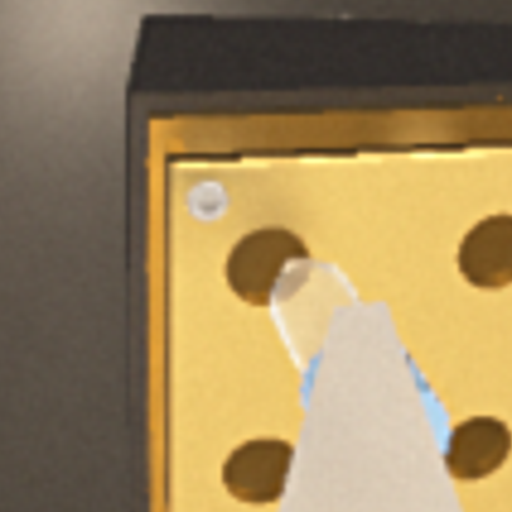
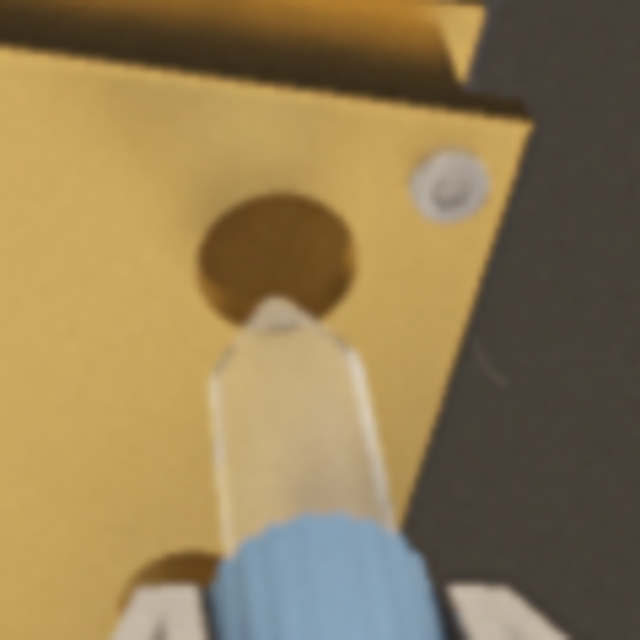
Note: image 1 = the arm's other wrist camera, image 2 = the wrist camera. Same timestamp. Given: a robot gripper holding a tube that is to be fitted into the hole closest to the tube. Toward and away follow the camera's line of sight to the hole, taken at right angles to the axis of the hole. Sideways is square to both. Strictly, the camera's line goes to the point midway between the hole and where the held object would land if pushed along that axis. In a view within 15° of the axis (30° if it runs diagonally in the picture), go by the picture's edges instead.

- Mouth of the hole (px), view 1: [268, 267]
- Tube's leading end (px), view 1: [293, 268]
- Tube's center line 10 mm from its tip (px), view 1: [309, 297]
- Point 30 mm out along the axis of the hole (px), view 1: [316, 358]
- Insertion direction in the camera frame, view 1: [-0.25, -0.27, 0.93]
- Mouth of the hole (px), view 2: [276, 265]
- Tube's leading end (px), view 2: [275, 314]
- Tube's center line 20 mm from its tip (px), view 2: [297, 460]
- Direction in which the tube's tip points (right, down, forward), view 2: [0.00, -0.60, 0.80]
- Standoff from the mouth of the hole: 2 mm
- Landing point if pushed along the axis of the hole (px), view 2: [273, 301]
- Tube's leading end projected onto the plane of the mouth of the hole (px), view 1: [290, 263]

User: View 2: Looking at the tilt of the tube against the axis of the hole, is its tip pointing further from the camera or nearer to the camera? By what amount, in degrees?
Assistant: 0 degrees

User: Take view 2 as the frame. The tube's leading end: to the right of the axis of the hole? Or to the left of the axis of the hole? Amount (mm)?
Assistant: 1 mm left

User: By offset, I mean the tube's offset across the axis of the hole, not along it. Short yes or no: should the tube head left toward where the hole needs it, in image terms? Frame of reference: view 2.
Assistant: No

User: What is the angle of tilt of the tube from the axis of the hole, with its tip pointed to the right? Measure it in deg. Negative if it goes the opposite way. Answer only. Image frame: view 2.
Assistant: 0

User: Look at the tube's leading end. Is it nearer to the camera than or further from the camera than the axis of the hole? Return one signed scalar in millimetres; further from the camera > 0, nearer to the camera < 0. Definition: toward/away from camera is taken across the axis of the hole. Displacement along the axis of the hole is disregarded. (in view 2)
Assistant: 3

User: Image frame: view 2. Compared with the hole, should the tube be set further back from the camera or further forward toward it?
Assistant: Further forward
